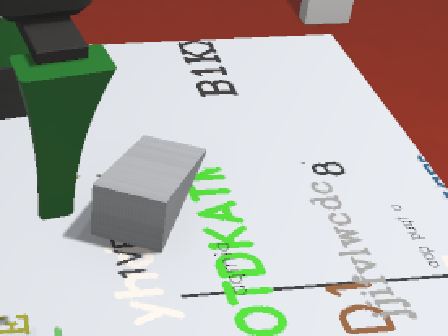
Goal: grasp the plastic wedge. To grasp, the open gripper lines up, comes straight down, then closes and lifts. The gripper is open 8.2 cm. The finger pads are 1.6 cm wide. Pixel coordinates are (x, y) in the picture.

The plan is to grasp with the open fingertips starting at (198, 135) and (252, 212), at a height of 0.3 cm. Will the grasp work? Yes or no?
No
